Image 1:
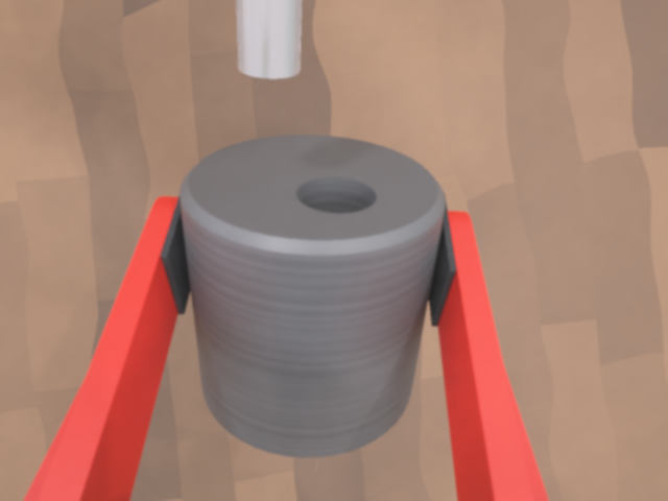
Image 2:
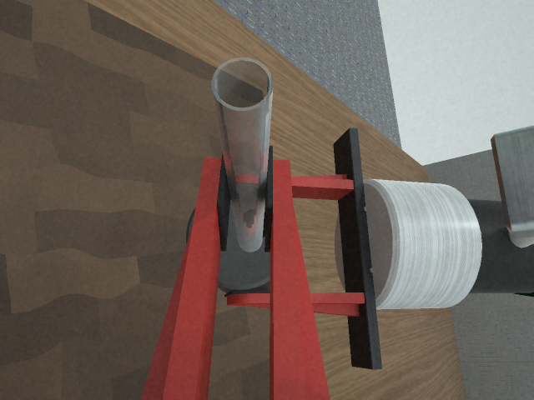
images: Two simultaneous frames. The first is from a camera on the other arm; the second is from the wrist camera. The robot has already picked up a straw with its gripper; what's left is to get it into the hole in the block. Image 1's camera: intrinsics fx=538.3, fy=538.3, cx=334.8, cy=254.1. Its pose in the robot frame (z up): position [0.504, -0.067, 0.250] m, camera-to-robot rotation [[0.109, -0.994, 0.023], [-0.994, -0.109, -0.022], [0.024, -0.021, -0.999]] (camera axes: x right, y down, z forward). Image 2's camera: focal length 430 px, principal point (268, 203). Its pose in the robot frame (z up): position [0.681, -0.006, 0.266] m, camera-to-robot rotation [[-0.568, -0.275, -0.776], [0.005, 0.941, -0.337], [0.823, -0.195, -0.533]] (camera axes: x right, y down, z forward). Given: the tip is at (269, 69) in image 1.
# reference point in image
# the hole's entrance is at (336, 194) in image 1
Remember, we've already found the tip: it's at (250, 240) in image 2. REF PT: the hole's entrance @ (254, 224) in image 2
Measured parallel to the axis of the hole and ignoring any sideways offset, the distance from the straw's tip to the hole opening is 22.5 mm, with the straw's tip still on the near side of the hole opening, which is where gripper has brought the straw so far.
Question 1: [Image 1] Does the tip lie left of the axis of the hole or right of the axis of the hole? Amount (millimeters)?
left, 13 mm
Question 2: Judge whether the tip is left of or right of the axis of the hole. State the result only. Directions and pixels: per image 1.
left
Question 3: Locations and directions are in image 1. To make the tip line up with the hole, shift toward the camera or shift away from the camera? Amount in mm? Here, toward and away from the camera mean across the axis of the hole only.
toward, 2 mm
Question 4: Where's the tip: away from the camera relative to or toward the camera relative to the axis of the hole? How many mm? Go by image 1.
away, 2 mm
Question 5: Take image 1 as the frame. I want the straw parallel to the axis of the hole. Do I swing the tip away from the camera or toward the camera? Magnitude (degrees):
toward, 2.7 deg
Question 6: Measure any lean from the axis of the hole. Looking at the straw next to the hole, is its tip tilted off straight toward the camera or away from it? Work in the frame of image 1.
Its tip is tilted off away from the camera.
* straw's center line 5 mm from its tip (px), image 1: (269, 38)
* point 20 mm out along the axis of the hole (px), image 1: (342, 90)
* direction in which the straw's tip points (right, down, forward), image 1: [-0.07, 0.82, 0.57]
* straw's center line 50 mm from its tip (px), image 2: (248, 205)
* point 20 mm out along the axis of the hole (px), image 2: (252, 213)
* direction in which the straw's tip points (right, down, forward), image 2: [-0.03, 0.31, 0.95]
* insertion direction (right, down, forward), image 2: [0.02, 0.29, 0.96]
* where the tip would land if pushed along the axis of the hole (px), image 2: (252, 249)
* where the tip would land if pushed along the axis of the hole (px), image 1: (271, 187)
